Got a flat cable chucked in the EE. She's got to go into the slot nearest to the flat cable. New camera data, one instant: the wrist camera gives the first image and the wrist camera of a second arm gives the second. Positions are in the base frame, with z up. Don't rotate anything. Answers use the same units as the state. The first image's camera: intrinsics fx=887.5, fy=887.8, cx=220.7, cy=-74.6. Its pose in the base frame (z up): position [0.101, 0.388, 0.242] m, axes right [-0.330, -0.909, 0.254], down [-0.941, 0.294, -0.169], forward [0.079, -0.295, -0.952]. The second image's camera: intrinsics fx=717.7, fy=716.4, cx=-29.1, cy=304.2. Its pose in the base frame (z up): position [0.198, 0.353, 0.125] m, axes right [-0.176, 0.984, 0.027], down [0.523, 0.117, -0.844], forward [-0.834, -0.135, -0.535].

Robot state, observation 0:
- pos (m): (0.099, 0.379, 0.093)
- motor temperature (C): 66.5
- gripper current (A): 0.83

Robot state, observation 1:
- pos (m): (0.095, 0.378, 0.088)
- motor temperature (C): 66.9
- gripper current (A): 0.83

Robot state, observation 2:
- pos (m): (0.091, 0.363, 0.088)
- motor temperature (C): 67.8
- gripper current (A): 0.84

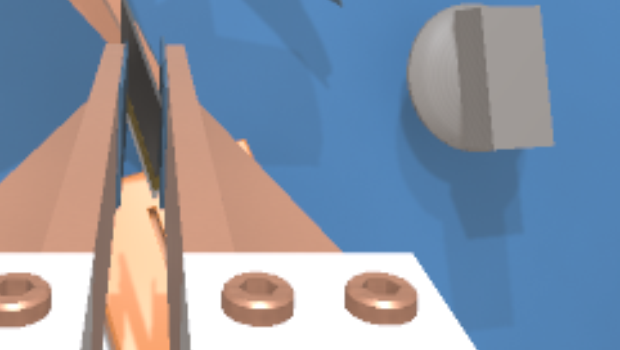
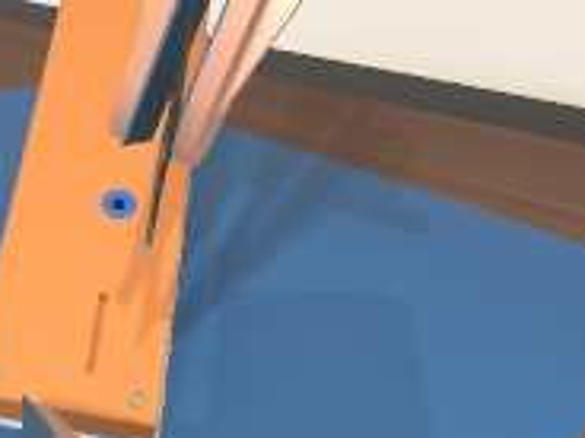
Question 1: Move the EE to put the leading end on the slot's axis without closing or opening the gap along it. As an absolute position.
(0.090, 0.356, 0.088)
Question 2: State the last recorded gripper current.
0.84 A
